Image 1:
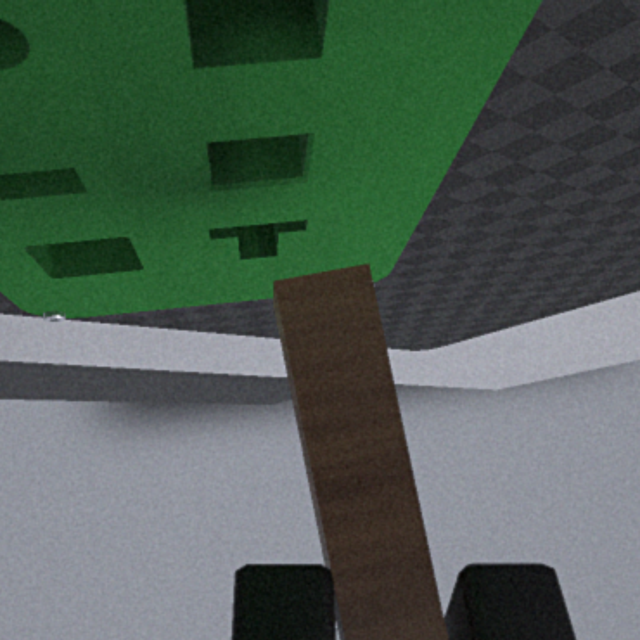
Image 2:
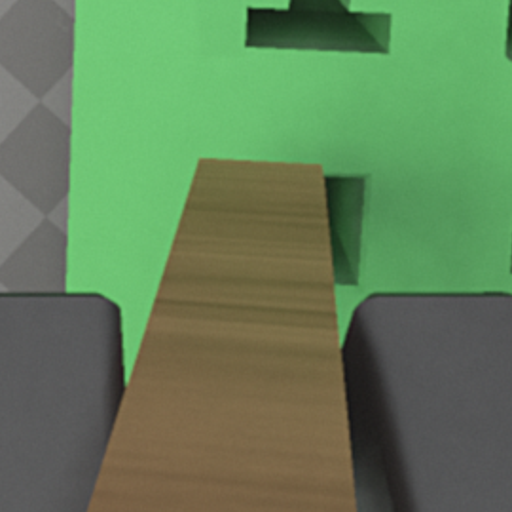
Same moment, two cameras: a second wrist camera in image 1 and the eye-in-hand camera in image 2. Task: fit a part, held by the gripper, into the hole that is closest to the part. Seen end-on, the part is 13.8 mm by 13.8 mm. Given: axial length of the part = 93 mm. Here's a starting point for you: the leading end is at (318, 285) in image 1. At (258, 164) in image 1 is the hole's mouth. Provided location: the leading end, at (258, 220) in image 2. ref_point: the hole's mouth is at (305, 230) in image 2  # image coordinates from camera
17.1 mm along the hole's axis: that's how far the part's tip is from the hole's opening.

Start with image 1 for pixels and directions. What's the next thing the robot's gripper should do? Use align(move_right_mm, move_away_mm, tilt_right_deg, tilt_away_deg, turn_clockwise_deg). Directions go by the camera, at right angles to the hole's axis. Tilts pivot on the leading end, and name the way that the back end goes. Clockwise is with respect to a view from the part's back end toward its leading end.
align(-6.7, -6.5, -4, -2, 1)
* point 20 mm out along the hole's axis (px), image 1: (273, 298)
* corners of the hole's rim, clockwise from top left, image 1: (206, 145), (309, 135), (303, 181), (212, 189)
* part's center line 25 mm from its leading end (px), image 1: (351, 448)
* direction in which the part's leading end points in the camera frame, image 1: [-0.19, -0.98, 0.09]
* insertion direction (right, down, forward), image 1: [-0.12, -0.99, 0.11]
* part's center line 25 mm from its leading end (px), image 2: (251, 287)
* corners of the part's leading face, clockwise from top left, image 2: (199, 157), (322, 164), (317, 283), (195, 275)
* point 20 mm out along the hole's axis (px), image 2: (321, 282)
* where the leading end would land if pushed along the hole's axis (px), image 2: (250, 182)
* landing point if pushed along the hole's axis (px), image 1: (304, 177)
